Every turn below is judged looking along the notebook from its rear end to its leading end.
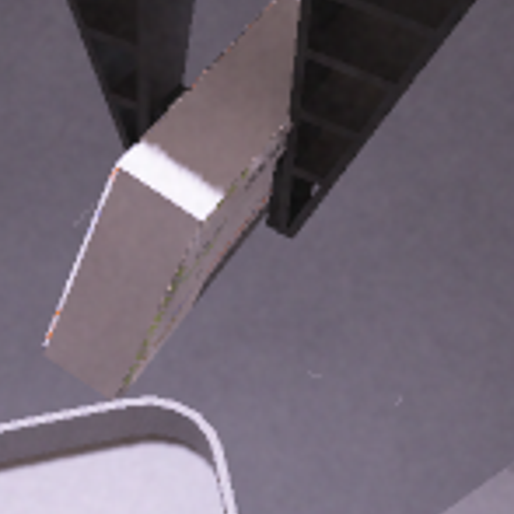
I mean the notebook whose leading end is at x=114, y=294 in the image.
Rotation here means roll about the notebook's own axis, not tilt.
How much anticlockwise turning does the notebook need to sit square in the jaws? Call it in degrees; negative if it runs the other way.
-15
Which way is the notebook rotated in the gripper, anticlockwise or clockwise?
Anticlockwise
